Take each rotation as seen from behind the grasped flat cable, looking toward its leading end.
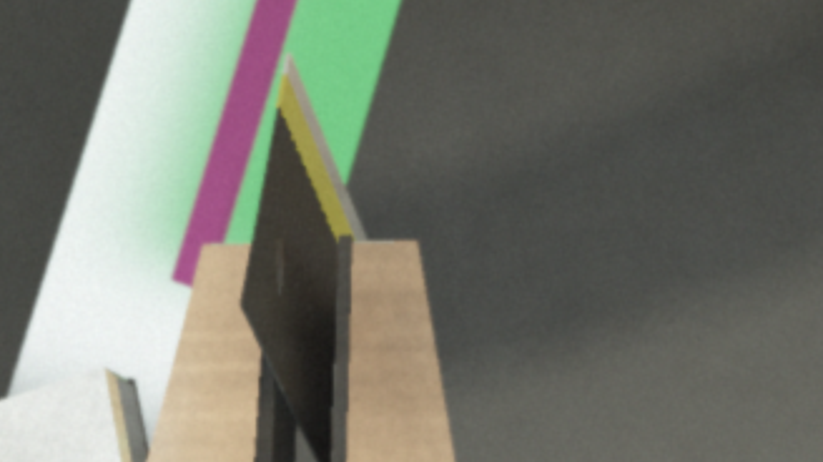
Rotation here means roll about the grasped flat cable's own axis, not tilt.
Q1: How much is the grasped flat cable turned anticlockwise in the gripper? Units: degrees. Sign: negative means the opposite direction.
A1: +15
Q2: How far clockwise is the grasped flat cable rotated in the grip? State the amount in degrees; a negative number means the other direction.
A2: -15
